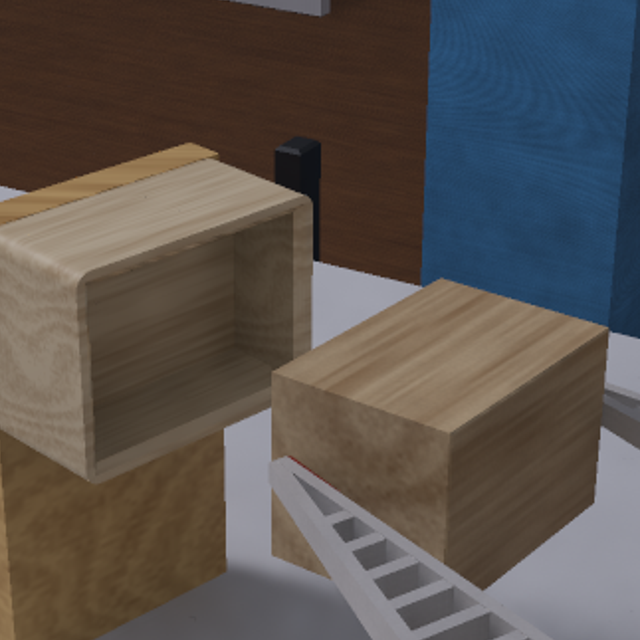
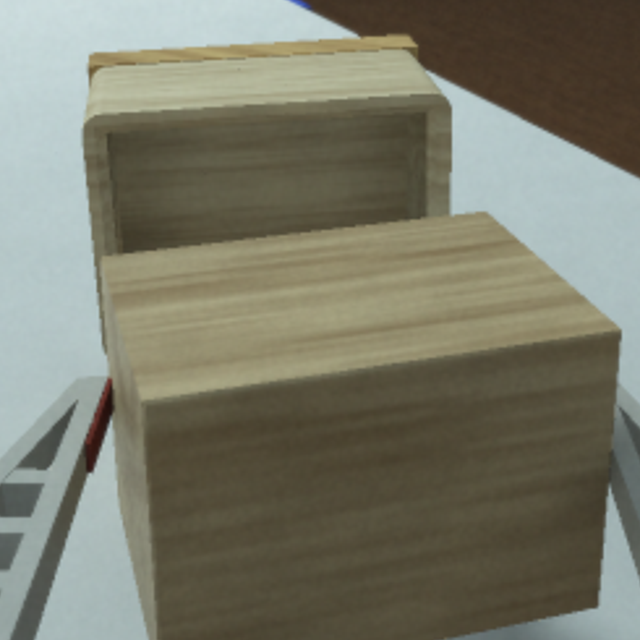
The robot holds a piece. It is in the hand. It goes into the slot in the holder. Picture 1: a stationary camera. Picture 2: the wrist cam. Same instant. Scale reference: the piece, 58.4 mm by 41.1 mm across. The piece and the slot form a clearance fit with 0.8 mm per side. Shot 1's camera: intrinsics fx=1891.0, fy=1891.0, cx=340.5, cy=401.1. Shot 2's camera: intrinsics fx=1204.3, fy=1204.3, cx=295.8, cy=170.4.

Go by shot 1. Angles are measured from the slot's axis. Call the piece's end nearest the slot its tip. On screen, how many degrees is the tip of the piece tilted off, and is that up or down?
5.7°, down
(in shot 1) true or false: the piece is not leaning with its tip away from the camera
true
